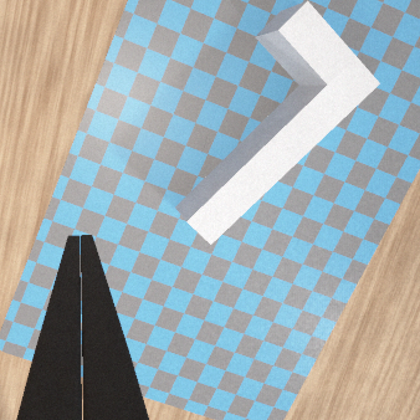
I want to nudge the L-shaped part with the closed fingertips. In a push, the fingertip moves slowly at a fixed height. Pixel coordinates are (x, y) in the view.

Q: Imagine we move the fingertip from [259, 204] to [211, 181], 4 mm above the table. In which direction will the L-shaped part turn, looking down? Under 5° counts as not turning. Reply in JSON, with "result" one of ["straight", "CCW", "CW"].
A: {"result": "CW"}
